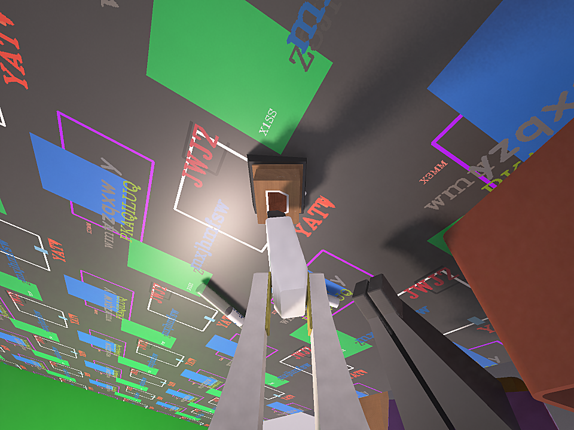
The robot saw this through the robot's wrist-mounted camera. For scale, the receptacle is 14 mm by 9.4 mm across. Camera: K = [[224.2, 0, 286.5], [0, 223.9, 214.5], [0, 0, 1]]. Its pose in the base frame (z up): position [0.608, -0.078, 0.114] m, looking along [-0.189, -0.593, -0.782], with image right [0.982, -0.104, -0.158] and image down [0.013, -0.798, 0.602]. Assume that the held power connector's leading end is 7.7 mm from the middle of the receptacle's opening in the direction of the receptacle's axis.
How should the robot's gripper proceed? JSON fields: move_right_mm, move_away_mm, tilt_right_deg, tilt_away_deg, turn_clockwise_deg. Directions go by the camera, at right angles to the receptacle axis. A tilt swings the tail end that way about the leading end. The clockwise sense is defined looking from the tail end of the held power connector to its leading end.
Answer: {"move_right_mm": -0.1, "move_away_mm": -5.8, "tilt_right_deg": -8, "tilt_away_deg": 10, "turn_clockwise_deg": 0}

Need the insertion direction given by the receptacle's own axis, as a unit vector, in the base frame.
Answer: [-0.15, 0.02, -0.99]

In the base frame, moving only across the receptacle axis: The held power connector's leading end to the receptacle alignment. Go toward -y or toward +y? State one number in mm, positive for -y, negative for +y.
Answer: -5.7

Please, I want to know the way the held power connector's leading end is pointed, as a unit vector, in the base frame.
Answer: [-0.31, -0.12, -0.94]
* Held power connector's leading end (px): (276, 221)
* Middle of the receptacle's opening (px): (277, 203)
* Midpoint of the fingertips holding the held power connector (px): (288, 276)
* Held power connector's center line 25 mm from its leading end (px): (282, 252)
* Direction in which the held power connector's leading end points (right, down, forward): [-0.14, -0.47, 0.87]
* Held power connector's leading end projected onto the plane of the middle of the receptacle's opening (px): (277, 212)
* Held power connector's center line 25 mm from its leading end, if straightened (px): (274, 259)
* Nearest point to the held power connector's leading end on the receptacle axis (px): (276, 212)
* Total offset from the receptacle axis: 5.8 mm
